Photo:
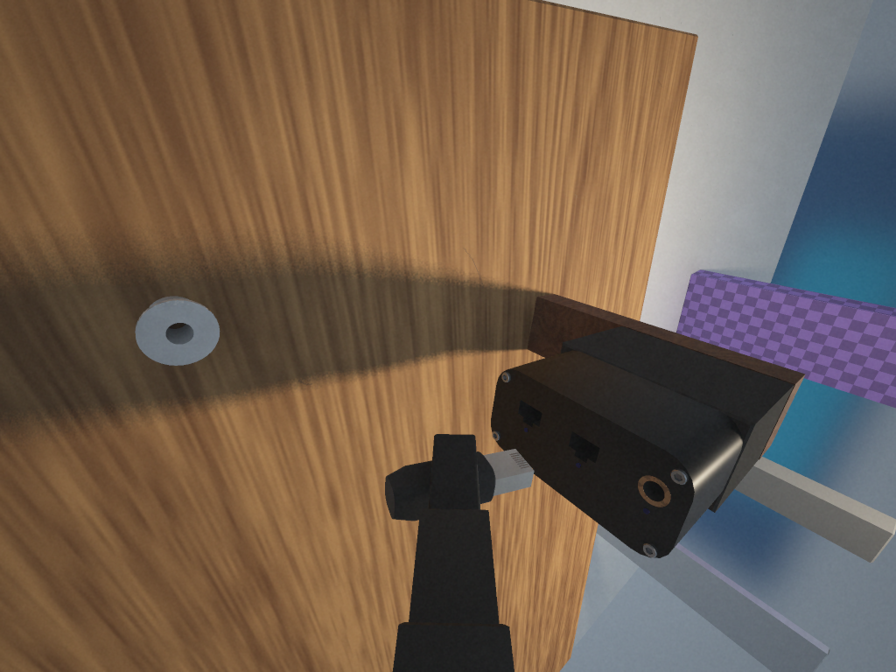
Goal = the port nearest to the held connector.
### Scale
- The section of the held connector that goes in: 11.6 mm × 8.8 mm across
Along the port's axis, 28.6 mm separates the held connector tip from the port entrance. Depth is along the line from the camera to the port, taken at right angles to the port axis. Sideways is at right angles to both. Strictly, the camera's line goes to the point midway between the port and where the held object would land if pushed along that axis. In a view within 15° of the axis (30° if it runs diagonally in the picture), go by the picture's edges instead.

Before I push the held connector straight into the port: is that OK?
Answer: Not yet. Tilt the held connector's back end 13 deg down in the image and 9 deg towards the camera, pivoting on its tip. Move the held connector 4.0 mm down in the image and 2.9 mm towards the camera. Then push it straight in.

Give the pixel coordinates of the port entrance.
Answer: (583, 447)

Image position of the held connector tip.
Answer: (523, 467)

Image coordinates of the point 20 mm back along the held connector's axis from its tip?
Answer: (471, 478)

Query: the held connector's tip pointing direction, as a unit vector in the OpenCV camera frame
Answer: [0.92, -0.05, 0.39]

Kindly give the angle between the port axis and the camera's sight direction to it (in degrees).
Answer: 40

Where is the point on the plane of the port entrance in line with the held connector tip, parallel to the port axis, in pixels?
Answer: (572, 440)
